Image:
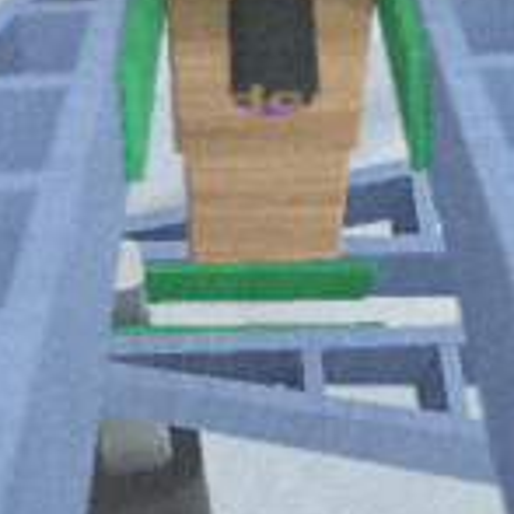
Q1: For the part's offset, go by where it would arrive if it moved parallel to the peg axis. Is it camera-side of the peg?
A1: No.
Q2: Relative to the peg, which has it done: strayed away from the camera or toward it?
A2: away
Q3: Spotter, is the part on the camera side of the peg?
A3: No
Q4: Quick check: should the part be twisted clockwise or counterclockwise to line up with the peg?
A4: counterclockwise
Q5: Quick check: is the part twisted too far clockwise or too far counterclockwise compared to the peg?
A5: clockwise
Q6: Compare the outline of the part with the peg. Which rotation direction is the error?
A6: Clockwise
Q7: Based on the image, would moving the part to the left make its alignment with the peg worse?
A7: No
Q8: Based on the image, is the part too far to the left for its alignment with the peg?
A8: No
